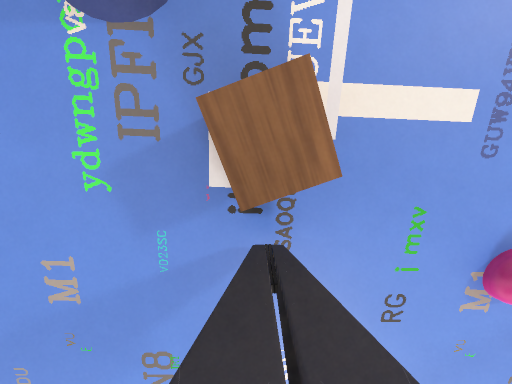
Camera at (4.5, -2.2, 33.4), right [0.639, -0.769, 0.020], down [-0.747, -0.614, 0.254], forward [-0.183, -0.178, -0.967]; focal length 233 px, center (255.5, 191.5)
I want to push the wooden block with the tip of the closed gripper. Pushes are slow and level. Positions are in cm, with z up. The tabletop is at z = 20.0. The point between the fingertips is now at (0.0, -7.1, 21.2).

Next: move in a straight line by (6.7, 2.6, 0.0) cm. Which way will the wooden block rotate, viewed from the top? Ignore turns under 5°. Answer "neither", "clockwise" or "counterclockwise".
counterclockwise
